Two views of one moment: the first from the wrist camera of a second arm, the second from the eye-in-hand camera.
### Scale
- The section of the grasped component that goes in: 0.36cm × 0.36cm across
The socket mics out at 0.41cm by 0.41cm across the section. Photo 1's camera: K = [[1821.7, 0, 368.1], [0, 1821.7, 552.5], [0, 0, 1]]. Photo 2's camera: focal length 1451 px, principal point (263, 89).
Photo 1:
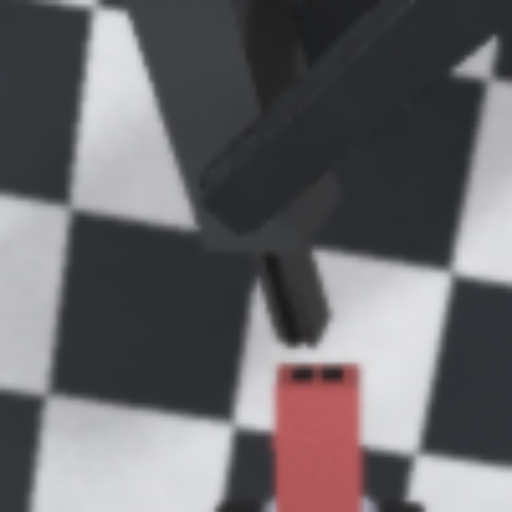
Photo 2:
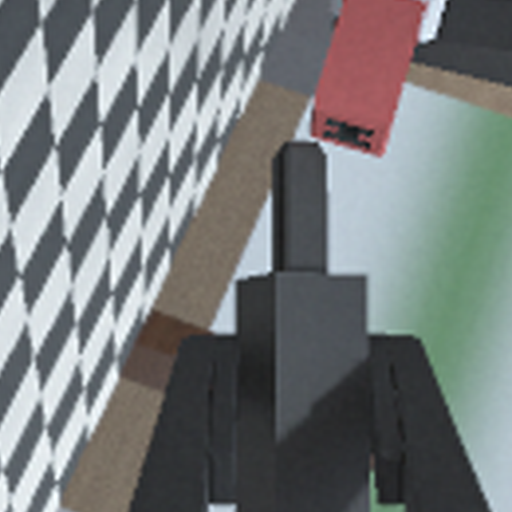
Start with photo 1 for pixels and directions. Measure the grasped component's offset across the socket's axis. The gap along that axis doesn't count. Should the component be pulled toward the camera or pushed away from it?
pulled
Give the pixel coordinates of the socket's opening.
(317, 373)
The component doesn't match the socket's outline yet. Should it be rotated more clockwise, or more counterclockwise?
It should be rotated more counterclockwise.
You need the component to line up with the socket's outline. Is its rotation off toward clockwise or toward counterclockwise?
It's off toward clockwise.
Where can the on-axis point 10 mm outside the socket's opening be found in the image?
(316, 253)
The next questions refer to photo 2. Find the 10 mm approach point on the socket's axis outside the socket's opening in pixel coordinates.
(316, 240)
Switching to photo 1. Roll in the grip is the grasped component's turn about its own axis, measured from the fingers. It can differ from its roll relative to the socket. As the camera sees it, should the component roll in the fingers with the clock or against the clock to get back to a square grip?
against the clock
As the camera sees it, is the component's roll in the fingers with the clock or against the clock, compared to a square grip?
with the clock
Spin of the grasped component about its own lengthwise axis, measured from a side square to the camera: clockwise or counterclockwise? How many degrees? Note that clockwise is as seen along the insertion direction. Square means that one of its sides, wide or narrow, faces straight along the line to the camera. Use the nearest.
Hard to tell from this view: somewhere between 44° clockwise and 12° counterclockwise. A closer look or another angle would help.
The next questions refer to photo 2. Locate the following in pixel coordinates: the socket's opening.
(348, 133)
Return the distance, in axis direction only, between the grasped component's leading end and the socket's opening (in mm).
1.6 mm
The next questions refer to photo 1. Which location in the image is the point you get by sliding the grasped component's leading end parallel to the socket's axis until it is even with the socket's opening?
(308, 359)
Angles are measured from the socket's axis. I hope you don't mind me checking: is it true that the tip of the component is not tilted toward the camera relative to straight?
Yes
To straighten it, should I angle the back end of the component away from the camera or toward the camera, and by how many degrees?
Away from the camera, 16 degrees
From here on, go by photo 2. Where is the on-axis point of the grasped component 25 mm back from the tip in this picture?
(300, 444)
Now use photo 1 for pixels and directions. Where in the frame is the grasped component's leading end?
(307, 341)
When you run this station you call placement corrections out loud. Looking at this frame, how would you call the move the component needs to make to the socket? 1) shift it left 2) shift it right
2
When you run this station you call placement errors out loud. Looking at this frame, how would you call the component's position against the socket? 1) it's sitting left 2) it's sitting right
1
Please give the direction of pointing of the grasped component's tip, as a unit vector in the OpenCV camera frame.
[0.22, 0.74, 0.63]
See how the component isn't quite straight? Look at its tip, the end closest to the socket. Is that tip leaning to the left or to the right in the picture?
Right
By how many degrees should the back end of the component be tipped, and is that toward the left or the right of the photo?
13°, toward the right.
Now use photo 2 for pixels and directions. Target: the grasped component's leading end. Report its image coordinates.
(299, 142)
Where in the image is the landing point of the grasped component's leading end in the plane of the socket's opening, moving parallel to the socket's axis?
(304, 125)
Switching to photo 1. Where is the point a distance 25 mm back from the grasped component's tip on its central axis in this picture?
(227, 66)
